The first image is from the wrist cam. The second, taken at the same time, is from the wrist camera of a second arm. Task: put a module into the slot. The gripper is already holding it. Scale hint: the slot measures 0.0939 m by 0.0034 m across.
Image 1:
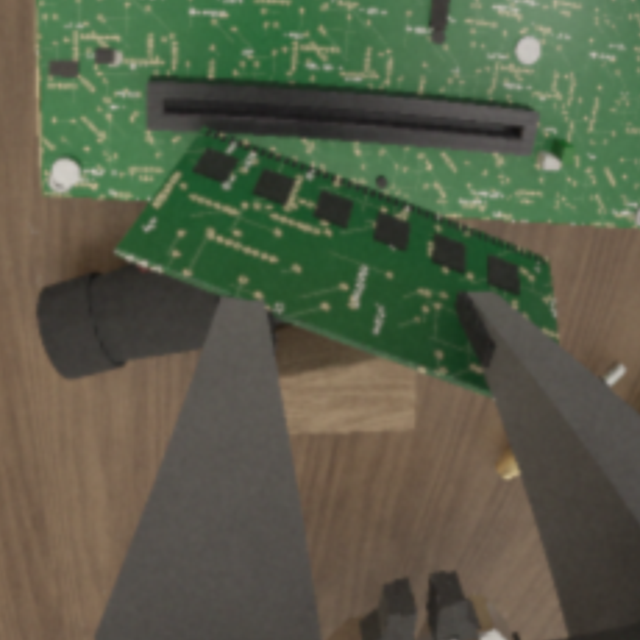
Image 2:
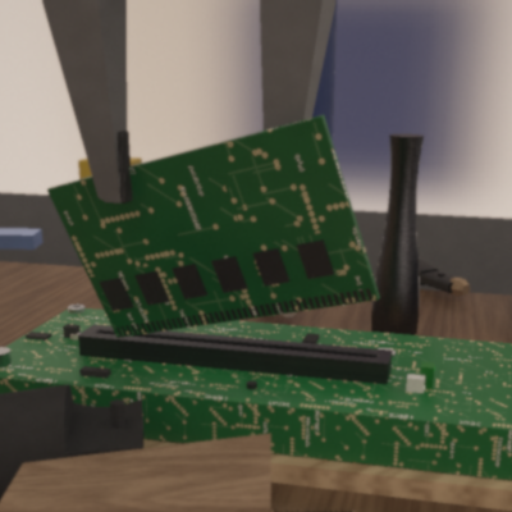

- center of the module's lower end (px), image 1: [380, 194]
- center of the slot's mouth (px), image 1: [354, 118]
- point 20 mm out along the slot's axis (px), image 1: [372, 145]
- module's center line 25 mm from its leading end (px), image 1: [368, 255]
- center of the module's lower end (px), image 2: [237, 319]
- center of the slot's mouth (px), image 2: [232, 342]
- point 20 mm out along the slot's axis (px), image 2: [231, 283]
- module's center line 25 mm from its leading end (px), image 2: [207, 244]
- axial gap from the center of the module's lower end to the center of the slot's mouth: 1.28 cm
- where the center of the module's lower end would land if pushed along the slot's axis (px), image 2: [238, 359]
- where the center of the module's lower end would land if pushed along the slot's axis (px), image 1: [369, 173]
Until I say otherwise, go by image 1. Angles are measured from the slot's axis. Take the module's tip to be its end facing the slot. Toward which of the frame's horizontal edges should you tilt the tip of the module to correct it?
Toward the bottom edge
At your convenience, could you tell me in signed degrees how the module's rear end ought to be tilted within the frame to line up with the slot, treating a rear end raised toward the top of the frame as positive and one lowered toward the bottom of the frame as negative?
+9°
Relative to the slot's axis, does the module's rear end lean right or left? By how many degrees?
18° left
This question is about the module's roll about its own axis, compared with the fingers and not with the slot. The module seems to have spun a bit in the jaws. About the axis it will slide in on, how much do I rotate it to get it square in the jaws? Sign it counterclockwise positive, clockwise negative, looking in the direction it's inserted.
9°
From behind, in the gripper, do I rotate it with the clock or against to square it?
against
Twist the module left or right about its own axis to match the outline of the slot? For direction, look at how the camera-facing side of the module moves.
left
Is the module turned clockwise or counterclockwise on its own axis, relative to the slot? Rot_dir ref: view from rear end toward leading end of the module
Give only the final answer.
clockwise
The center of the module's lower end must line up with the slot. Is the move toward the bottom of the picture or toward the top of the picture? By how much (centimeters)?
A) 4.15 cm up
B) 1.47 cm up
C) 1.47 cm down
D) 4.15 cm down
B
